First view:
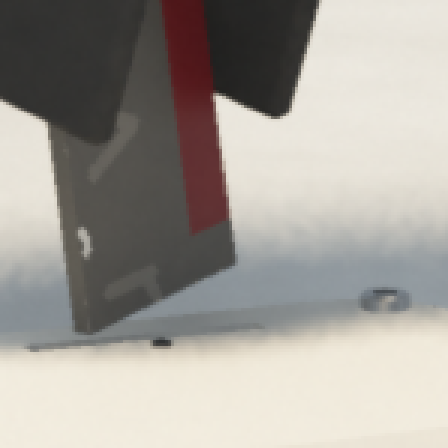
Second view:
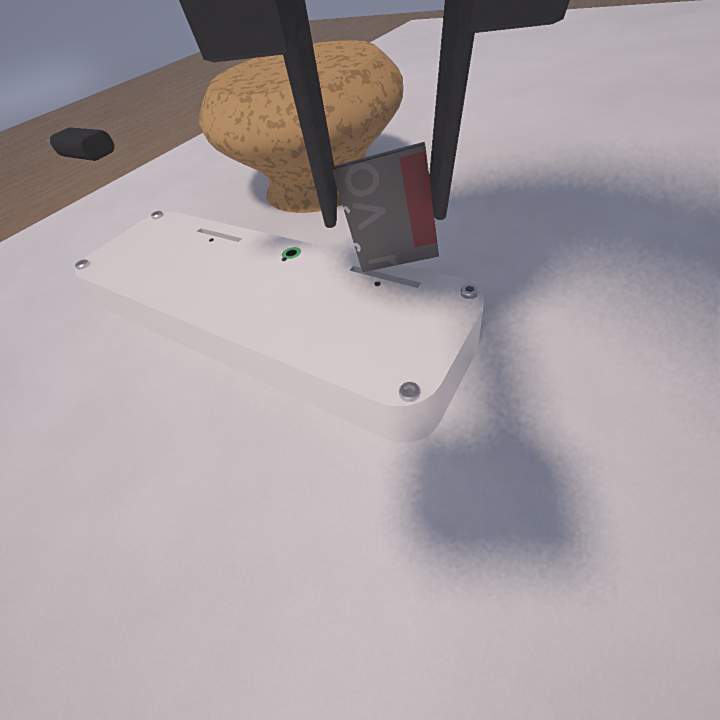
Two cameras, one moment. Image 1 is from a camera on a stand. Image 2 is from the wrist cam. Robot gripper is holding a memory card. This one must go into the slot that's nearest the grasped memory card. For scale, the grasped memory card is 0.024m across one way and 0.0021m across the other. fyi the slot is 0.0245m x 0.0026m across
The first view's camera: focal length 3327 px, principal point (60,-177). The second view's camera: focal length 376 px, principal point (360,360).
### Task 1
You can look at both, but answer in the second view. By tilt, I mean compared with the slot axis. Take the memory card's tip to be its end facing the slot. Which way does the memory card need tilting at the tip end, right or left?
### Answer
Left
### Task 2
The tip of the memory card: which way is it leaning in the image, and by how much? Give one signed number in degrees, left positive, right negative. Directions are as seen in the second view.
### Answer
-6°
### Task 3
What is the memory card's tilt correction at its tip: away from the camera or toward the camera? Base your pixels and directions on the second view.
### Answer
The tip needs 3° away from the camera.
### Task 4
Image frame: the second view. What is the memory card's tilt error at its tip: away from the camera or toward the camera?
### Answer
The tip is off by 3° toward the camera.
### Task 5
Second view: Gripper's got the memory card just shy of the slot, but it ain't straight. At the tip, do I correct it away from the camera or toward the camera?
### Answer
Away
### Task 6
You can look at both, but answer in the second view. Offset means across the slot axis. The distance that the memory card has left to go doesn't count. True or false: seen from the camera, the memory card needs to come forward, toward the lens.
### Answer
True
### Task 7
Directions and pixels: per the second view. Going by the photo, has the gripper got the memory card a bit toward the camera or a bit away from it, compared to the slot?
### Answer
A bit away from the camera, 2.3 mm.
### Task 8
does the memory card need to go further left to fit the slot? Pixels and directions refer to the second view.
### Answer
yes
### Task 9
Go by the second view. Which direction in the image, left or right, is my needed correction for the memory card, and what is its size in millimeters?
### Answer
Left, 5.3 mm
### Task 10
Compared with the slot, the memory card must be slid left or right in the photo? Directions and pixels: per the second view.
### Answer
Left
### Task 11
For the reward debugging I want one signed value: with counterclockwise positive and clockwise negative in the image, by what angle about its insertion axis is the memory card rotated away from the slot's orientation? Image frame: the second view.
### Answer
30°
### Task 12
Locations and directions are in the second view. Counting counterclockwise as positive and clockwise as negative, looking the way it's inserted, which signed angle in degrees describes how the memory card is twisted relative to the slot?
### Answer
30°
